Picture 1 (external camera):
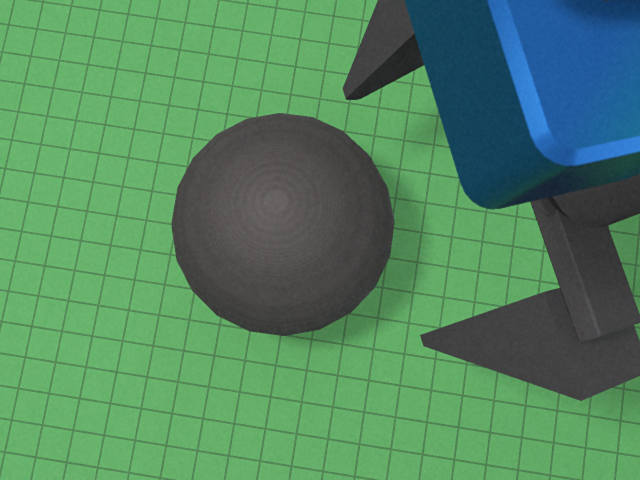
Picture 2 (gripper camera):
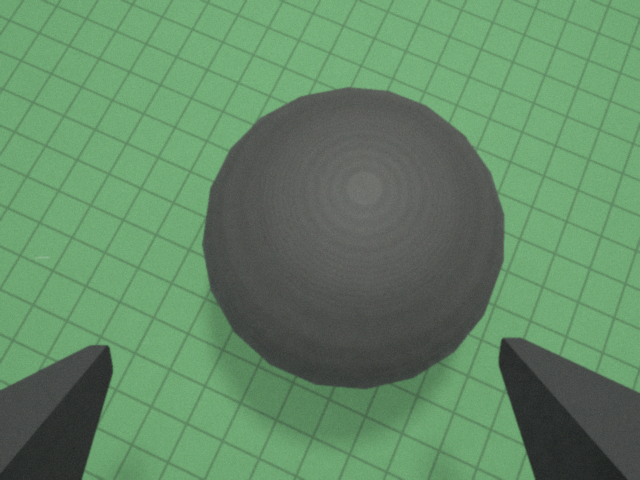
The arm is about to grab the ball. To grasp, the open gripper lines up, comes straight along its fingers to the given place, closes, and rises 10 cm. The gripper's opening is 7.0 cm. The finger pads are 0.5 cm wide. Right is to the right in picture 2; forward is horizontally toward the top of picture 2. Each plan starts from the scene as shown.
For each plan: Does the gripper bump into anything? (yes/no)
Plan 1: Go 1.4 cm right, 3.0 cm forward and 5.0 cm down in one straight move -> yes
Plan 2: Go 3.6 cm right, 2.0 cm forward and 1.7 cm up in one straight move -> no
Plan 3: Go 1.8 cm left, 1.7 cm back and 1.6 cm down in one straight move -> no
